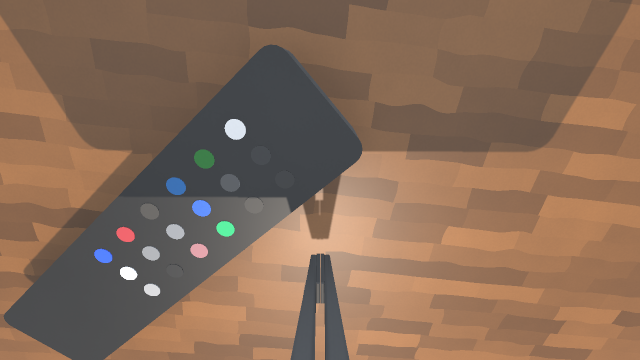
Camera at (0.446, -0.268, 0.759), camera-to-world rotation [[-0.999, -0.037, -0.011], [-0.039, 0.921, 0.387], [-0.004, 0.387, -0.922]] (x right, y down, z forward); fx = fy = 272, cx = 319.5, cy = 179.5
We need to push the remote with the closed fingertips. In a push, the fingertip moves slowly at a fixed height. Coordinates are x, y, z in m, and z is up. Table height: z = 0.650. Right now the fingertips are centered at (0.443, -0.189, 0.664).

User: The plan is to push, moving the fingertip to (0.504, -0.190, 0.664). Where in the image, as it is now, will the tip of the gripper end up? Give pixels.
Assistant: (182, 255)

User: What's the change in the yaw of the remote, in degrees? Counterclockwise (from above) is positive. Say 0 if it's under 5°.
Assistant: 0

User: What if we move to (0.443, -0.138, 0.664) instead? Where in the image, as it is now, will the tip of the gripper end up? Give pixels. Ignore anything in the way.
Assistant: (316, 343)

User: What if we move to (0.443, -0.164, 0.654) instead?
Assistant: (318, 288)

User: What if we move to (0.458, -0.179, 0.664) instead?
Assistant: (288, 279)

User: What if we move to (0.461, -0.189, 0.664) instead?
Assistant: (281, 261)

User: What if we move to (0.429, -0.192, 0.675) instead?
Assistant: (355, 276)
